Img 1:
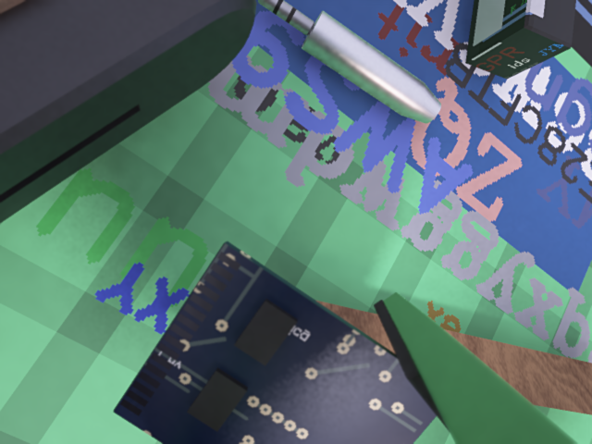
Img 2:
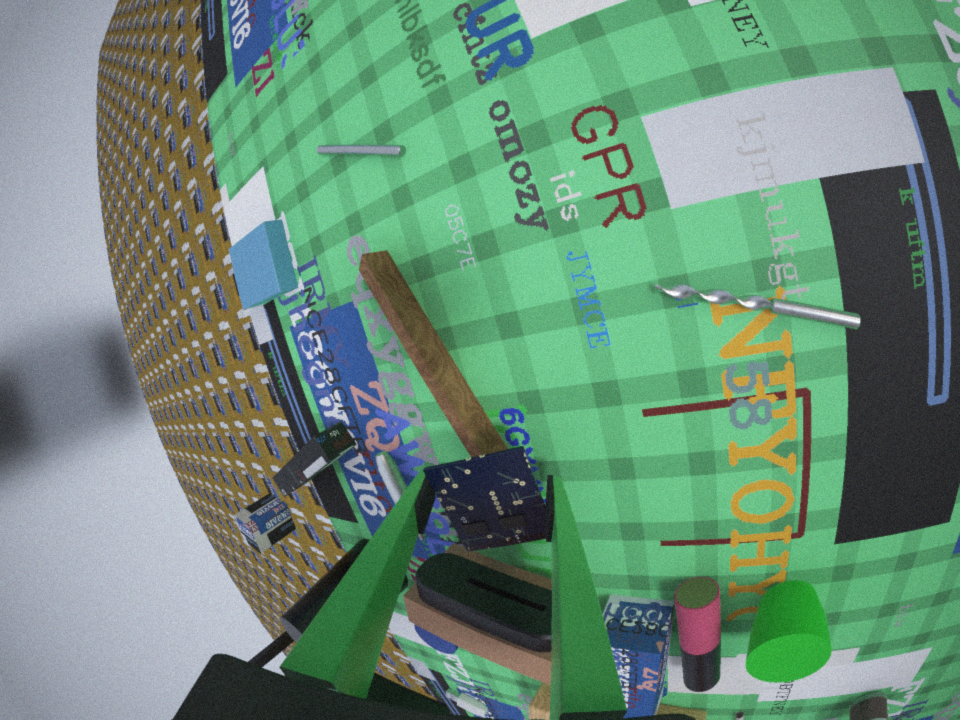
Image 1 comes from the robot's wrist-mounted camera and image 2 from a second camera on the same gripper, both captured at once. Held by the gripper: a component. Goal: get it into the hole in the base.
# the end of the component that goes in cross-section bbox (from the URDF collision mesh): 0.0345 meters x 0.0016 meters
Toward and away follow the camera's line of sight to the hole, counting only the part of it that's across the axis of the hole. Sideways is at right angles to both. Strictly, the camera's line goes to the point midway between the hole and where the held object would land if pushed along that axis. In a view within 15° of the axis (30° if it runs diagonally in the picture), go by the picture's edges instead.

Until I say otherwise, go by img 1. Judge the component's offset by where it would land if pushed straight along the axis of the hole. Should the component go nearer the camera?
Yes
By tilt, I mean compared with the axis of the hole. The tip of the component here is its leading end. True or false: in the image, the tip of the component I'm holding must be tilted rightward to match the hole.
True
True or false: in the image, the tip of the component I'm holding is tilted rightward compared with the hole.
False
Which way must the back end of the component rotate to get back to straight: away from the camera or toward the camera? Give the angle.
Away from the camera, 13°
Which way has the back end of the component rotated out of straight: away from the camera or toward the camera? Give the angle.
Toward the camera, 13°
